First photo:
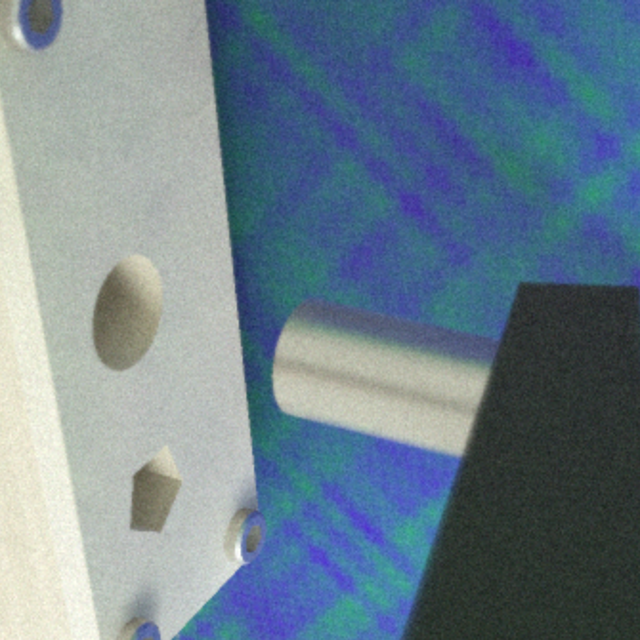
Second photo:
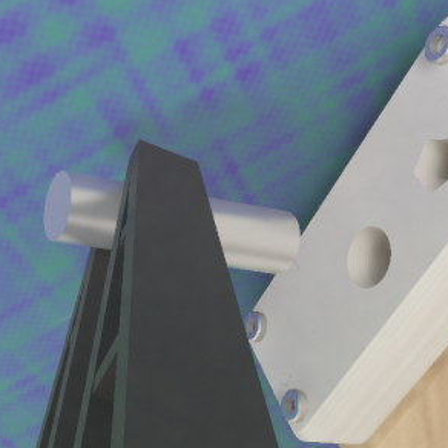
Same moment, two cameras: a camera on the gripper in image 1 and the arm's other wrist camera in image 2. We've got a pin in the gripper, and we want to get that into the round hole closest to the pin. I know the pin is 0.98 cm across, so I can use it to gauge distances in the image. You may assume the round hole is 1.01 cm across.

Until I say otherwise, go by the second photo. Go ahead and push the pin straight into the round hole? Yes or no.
Yes. It's lined up and straight, so slide it straight in.
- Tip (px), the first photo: (303, 356)
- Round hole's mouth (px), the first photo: (128, 313)
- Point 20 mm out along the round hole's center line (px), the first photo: (333, 363)
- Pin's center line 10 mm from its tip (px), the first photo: (413, 383)
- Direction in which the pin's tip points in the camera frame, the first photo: [-0.90, -0.24, 0.36]
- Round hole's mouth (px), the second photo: (368, 257)
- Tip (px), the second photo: (280, 242)
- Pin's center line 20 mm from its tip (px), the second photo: (166, 223)
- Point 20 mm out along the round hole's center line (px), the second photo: (265, 240)
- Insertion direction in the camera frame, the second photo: [0.91, 0.13, 0.40]
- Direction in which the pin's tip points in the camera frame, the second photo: [0.91, 0.13, 0.40]
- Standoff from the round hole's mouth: 17 mm
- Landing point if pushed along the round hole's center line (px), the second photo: (368, 257)
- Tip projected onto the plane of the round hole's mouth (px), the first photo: (128, 314)
